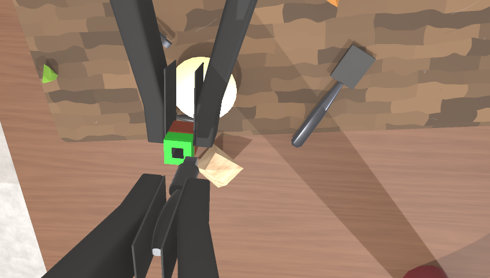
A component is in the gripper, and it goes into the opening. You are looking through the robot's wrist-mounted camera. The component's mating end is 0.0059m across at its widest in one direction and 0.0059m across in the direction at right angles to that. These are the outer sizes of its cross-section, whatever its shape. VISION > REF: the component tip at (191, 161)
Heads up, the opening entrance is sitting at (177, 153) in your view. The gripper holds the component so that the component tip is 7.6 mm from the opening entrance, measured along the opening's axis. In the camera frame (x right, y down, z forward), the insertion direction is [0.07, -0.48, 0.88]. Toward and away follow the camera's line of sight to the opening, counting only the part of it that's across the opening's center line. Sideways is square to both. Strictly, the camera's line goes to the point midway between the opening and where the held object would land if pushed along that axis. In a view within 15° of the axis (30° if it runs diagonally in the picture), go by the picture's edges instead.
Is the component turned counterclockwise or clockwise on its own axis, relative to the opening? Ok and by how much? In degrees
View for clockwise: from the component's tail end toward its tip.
0 deg

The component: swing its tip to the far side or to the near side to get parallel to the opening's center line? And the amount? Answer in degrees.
1 deg to the far side

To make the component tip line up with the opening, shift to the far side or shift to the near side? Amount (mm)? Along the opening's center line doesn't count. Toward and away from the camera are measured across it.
3.5 mm to the far side
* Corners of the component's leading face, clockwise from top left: (185, 155), (197, 157), (197, 167), (186, 165)
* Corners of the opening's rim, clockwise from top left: (171, 147), (183, 148), (183, 158), (171, 157)
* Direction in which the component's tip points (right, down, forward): [0.08, -0.48, 0.87]
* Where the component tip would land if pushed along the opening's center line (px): (194, 153)
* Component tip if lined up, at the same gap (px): (174, 160)
